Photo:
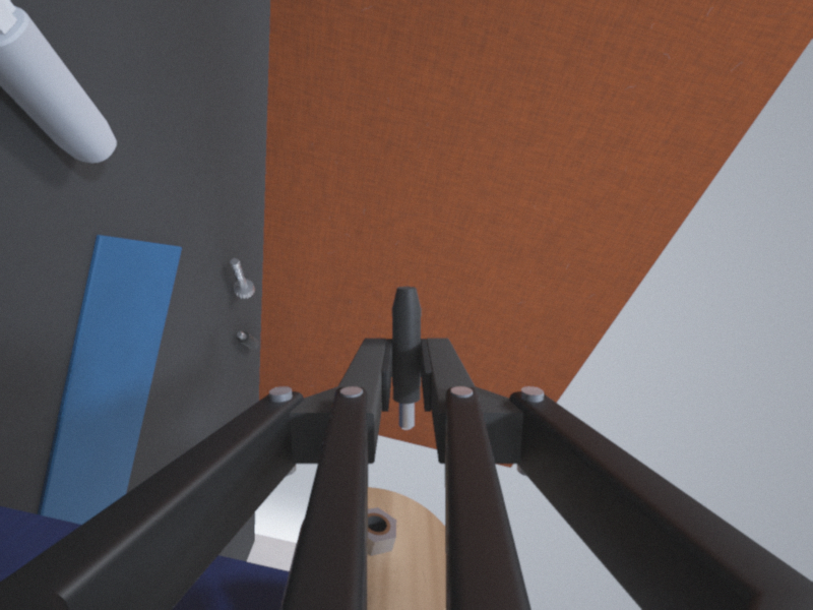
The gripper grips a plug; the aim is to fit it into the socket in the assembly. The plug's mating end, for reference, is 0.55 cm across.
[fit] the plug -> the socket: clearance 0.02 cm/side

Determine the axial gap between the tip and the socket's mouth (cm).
1.1 cm

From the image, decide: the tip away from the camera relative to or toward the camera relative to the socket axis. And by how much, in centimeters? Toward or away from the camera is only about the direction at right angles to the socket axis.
Away, 3.6 cm

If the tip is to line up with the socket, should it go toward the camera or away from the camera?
Toward

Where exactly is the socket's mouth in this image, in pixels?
(376, 523)

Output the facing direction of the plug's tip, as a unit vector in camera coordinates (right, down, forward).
[0.00, 0.98, 0.19]

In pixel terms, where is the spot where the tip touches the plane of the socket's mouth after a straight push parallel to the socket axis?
(398, 454)

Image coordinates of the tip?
(406, 426)

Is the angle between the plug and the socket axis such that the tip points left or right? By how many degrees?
Right, 15°

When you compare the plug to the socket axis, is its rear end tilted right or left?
Left

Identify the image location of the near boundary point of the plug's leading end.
(405, 429)

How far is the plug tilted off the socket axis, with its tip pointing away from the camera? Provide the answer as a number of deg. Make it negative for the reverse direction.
+3

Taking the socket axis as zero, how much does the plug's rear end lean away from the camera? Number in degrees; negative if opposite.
-3

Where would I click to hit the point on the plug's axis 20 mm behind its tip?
(406, 373)

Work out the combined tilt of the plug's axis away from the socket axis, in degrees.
15°
